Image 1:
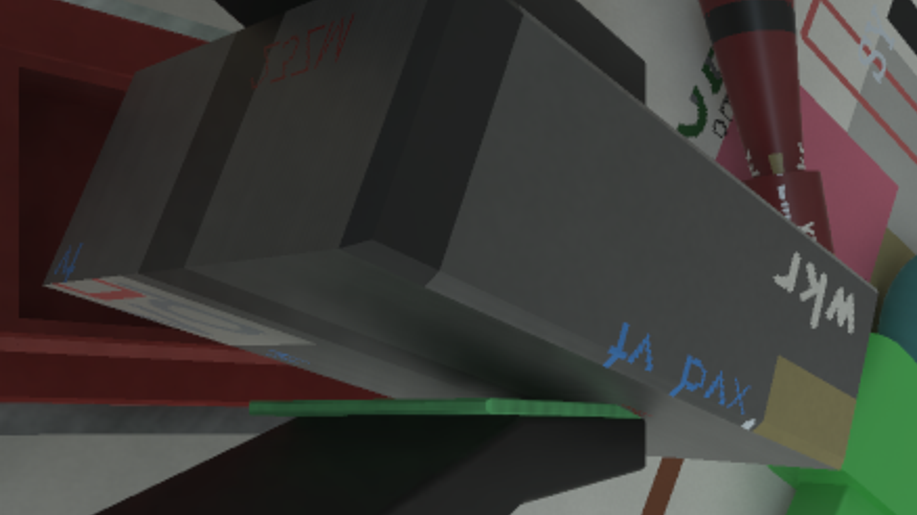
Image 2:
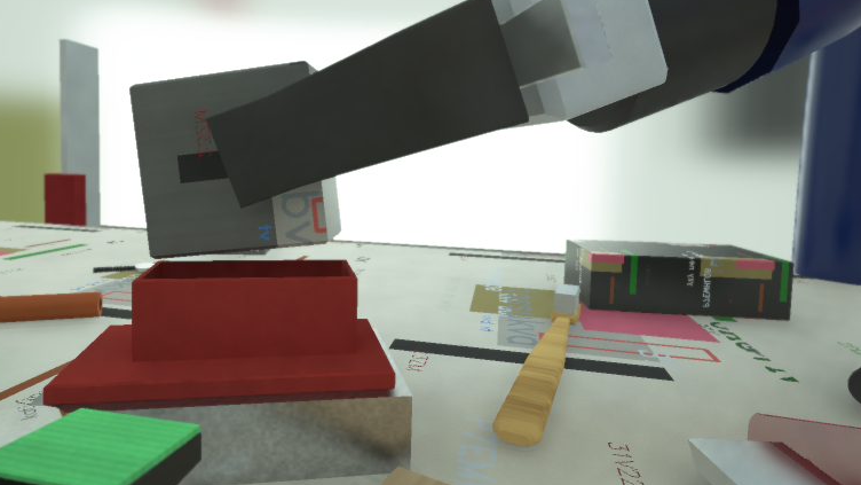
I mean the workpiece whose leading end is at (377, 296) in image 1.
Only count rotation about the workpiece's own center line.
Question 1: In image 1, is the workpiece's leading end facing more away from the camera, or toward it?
Away
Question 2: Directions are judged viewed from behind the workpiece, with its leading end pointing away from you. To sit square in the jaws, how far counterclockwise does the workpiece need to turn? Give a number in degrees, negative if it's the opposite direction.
16
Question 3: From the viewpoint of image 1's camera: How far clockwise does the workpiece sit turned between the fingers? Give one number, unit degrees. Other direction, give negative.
16
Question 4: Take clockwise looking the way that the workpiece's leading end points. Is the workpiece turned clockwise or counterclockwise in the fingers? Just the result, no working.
Clockwise
